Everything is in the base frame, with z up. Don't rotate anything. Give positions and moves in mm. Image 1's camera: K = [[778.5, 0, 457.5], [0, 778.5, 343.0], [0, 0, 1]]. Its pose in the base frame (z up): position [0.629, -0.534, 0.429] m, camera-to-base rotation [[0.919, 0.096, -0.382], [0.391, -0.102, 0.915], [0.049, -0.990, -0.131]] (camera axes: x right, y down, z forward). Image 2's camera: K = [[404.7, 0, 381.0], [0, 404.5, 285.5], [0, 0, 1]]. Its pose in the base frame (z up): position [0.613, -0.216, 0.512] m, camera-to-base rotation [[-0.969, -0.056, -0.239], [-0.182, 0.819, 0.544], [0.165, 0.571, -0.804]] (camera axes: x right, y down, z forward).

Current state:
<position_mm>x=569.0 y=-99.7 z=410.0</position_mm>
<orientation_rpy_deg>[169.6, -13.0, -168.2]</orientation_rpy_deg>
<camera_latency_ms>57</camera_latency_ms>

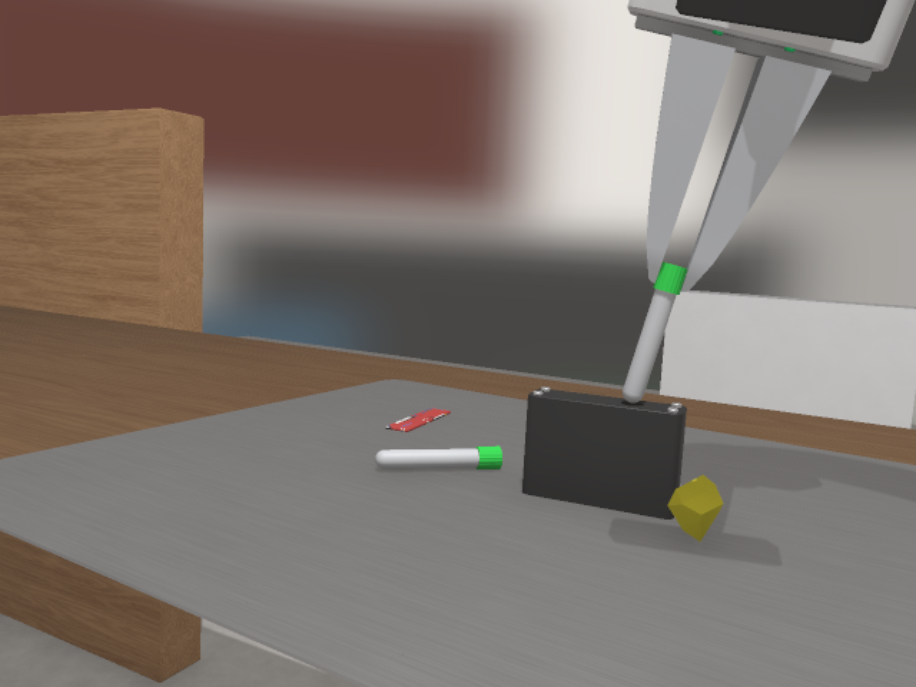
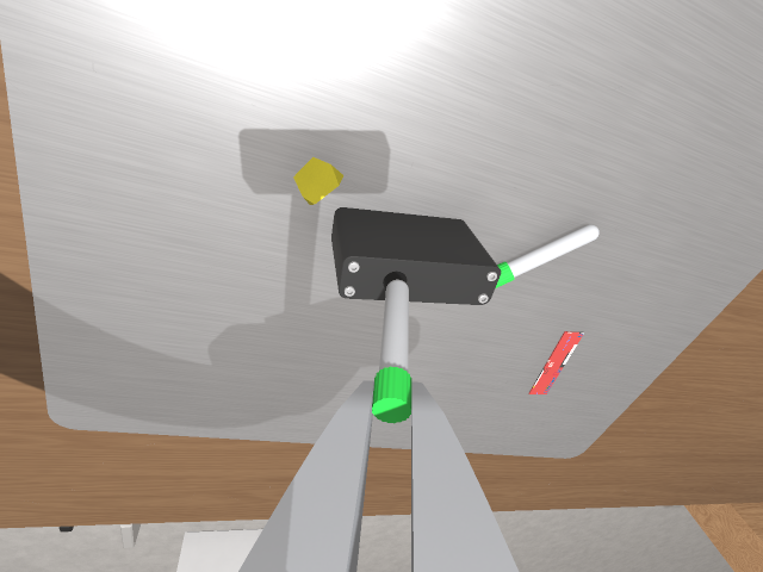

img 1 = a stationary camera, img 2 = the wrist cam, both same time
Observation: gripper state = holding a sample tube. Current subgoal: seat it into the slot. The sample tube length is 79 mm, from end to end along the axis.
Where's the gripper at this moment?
x=569.0 y=-99.7 z=410.0
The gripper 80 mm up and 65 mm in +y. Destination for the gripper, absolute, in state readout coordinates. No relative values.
x=569.0 y=-34.7 z=490.0
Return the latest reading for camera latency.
57 ms
